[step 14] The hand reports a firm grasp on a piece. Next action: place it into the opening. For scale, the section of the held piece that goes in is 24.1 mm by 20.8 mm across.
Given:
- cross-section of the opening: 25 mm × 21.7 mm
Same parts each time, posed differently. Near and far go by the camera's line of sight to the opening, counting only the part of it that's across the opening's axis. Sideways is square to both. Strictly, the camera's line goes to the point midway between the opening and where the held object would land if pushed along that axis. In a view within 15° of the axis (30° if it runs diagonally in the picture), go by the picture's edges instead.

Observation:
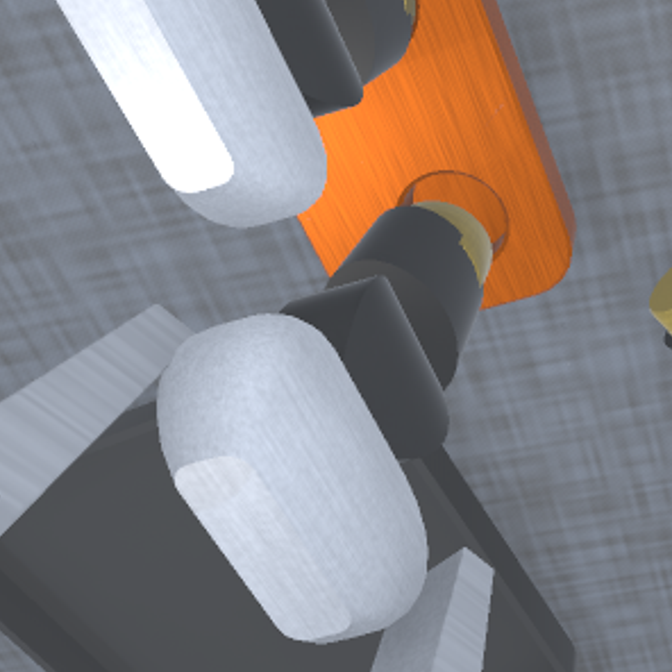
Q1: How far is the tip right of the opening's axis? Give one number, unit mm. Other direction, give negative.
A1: +0.1
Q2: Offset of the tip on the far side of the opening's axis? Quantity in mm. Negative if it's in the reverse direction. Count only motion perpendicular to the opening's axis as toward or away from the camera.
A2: -0.1
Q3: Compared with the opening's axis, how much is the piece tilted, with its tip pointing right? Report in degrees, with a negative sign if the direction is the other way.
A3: 0
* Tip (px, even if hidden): (439, 248)
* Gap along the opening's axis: 12.0 mm

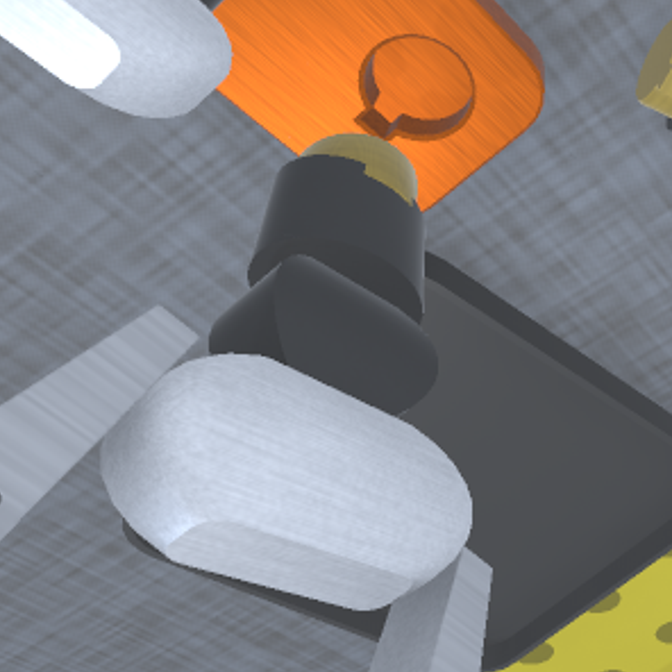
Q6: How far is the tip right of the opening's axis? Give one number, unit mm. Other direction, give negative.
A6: -3.2
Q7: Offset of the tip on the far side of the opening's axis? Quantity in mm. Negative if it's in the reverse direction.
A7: +9.4
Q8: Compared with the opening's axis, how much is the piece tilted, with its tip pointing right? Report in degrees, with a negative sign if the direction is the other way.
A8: -9
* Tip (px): (357, 179)
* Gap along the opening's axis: 27.5 mm

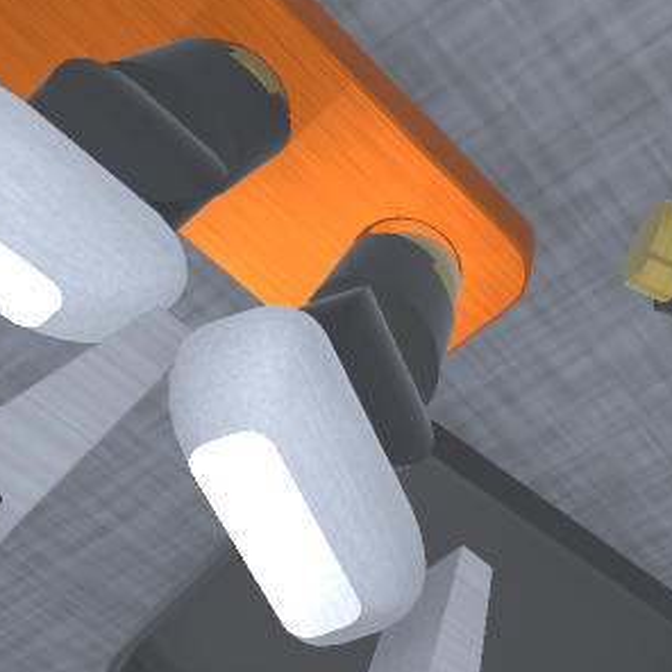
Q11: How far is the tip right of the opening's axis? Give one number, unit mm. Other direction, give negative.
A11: +1.5
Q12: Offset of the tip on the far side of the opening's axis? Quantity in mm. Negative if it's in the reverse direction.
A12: -5.6
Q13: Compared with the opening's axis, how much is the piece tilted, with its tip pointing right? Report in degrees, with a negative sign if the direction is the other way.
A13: -2
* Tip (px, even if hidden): (407, 280)
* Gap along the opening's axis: 12.8 mm

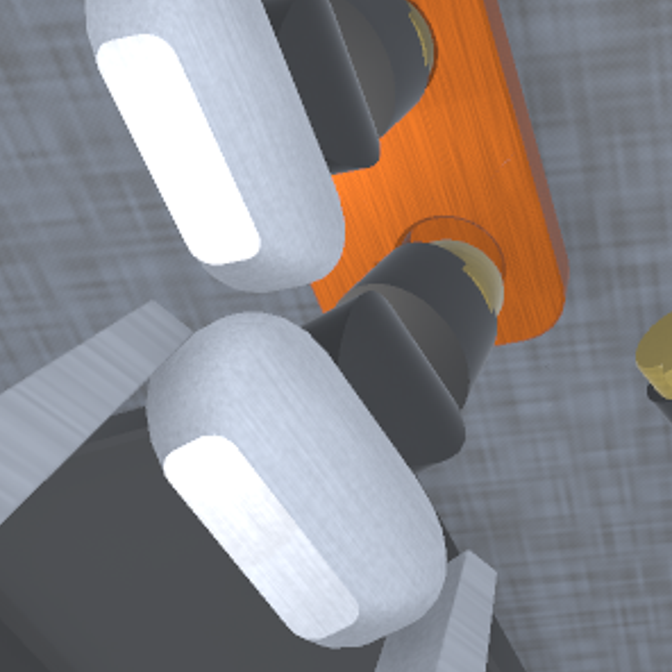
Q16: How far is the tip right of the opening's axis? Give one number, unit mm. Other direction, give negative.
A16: +2.4
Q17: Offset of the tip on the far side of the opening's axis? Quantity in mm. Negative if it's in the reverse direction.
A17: -2.0
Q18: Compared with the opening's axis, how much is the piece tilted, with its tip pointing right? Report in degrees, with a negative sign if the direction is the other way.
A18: +5
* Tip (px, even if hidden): (452, 288)
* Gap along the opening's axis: 10.6 mm

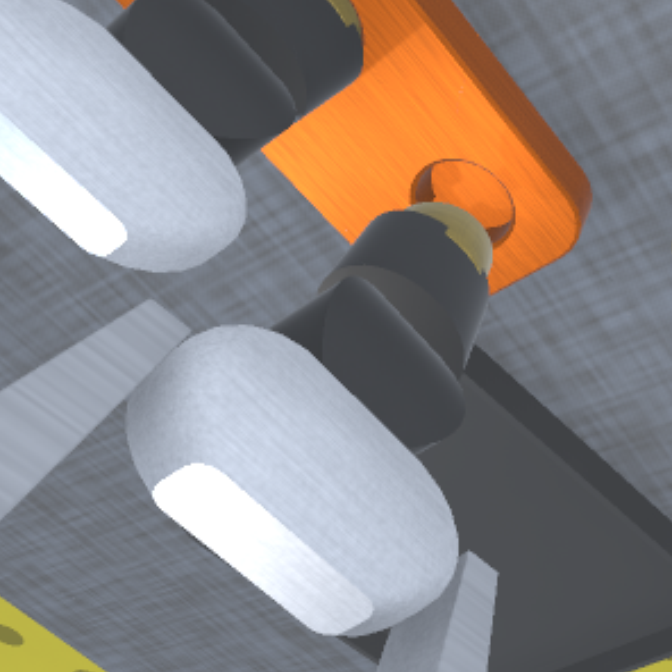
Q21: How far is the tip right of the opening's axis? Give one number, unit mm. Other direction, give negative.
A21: +1.1
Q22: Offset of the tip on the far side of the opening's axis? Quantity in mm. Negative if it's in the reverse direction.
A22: -3.0
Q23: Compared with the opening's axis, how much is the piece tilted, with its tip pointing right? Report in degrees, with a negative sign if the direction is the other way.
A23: -3
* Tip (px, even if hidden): (439, 249)
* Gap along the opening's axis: 19.2 mm
